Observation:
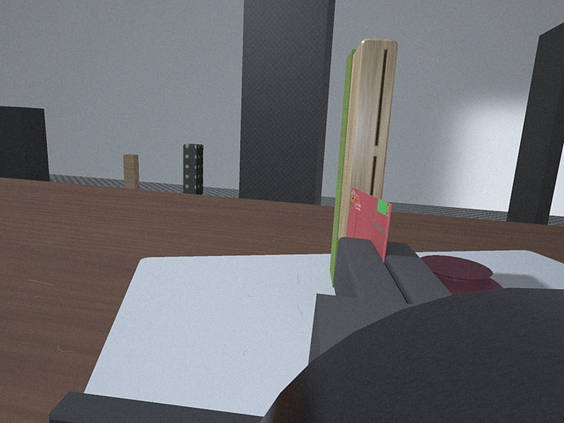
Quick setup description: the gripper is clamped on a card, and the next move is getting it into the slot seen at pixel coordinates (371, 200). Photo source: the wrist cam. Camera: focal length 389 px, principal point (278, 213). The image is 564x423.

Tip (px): (347, 234)
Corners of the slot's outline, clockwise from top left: (374, 157), (376, 157), (368, 241), (365, 241)
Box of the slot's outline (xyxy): [365, 157, 376, 241]
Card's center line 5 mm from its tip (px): (348, 236)
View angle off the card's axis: 13 degrees
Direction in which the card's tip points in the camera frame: [0.03, -0.13, 0.99]
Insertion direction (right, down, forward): [0.07, -0.21, 0.98]
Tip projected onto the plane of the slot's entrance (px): (343, 224)
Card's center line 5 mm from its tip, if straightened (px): (348, 236)
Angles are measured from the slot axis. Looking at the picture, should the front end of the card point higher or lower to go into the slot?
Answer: higher
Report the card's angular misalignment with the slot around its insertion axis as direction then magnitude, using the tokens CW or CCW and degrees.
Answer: CW 2
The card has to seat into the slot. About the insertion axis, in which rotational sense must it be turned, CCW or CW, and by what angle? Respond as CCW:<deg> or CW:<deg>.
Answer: CCW:2
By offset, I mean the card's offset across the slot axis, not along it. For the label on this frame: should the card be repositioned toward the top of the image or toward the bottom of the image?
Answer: Top
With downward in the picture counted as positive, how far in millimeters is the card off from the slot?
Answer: +16 mm
